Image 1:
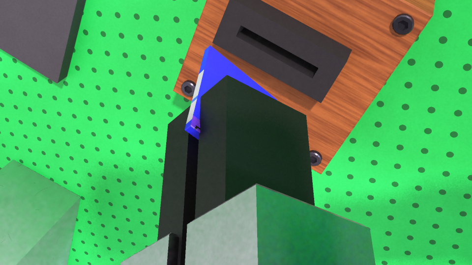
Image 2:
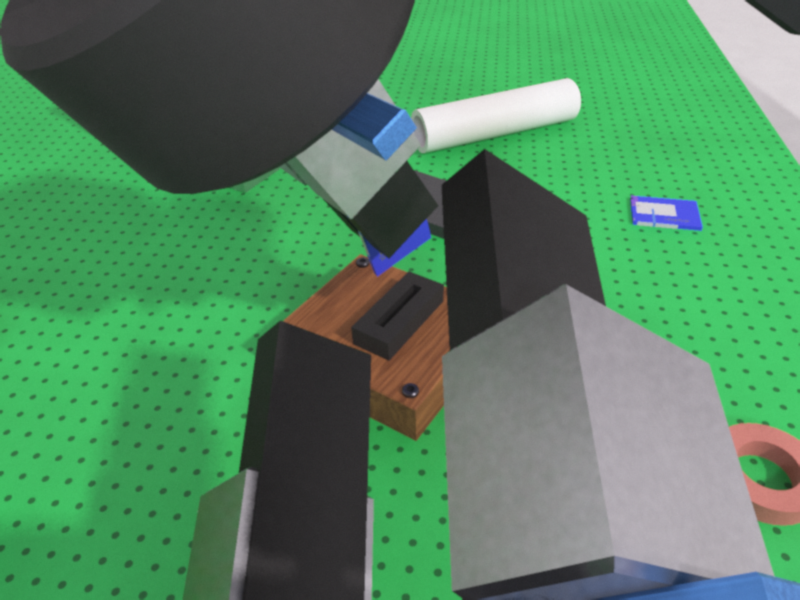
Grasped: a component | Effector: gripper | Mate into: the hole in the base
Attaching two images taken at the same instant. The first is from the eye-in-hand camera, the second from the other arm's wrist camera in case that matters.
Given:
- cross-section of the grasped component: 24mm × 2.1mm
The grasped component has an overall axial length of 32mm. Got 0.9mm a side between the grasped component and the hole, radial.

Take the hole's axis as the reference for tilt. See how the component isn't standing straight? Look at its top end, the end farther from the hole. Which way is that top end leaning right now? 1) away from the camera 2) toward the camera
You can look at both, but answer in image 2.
2
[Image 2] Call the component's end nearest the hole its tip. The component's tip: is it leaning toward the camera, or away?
away
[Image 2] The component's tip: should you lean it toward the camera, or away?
toward
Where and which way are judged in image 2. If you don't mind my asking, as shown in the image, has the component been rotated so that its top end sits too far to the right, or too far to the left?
Its top end sits 10° too far to the left.
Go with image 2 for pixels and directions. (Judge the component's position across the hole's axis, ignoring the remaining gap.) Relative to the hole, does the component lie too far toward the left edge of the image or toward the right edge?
It lies too far toward the right edge.
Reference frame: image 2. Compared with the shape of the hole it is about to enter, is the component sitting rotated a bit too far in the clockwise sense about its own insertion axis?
Yes
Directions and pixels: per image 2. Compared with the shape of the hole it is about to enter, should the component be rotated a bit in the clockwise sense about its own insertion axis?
No
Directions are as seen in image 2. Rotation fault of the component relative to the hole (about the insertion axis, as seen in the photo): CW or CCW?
CW
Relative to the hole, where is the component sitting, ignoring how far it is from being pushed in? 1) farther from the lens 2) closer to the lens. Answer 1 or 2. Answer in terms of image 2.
1
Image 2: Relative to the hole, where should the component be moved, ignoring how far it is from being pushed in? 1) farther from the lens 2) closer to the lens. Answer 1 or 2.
2
